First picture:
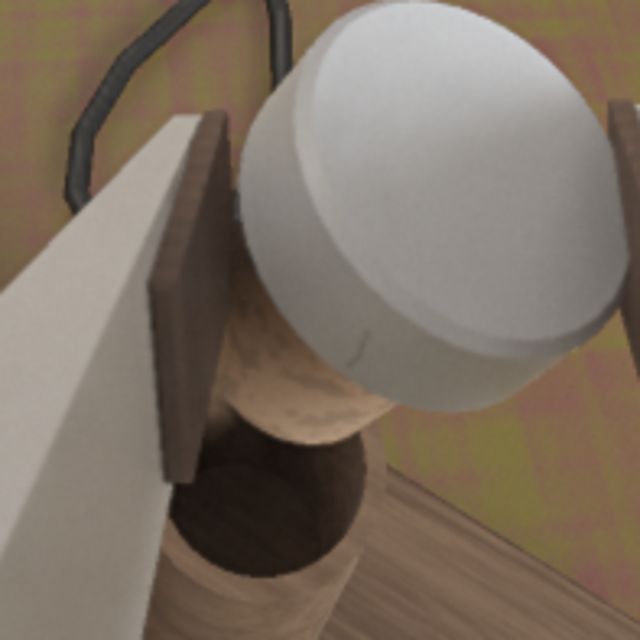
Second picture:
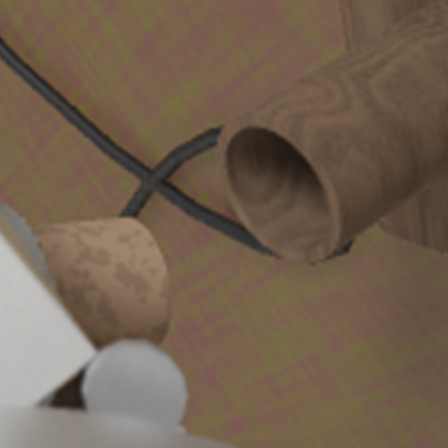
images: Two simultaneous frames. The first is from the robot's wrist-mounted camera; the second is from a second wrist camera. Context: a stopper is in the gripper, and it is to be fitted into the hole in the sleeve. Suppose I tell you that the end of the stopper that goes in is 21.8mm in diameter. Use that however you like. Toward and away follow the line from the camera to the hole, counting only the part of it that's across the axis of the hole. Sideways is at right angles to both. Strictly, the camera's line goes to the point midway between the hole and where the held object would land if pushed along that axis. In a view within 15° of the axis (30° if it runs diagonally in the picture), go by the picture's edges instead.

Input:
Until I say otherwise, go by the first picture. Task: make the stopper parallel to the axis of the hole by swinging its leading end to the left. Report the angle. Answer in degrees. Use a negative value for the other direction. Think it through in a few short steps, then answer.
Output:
Leading end at (298,329)
30 mm back along its center line: (470,165)
If it were straight, that would be at (354,148)
The difference has a component of 117.4 px to the right
At about 13.14 px/mm, that's 117.4 / 13.14 = 8.9 mm
Its back end leans asin(8.9 / 30) = 17° that way, so its leading end points to the left
=> -17
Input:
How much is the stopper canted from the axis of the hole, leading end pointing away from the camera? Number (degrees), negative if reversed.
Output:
-6
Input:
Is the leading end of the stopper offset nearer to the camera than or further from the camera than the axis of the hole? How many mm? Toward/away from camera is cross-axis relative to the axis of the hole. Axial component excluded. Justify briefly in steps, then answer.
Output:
The first picture: leading end at (298,329), hole at (264,464)
The second picture: leading end at (134,283), hole at (275,189)
Let g be the gap along the axis, d the offset away from the first picture's camera, and s the offset to the right in the first picture
s ≈ -0.9 mm
In the first picture it looks 11.4 mm out along the axis: 0.36 g + 0.93 d + 0.01 s = 11.4
In the second picture it looks 25.2 mm out along the axis: 0.81 g + 0.54 d - 0.24 s = 25.2
Solving: g = 30.5 mm, d = 0.4 mm
=> further, 0.4 mm
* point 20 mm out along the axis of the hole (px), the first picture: (289,385)
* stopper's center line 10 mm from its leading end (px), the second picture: (76,295)
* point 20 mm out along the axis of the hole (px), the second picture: (185,246)
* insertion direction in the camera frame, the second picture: [0.79, -0.40, 0.47]
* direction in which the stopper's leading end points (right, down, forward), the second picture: [0.90, -0.11, 0.42]
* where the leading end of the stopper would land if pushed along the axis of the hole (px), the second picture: (276,194)
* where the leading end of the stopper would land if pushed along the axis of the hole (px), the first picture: (257,459)
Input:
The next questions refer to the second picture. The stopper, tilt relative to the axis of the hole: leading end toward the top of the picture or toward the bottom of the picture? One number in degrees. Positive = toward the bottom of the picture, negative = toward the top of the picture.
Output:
+18
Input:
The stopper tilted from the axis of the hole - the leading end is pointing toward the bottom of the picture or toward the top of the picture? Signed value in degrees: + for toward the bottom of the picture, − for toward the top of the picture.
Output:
+18
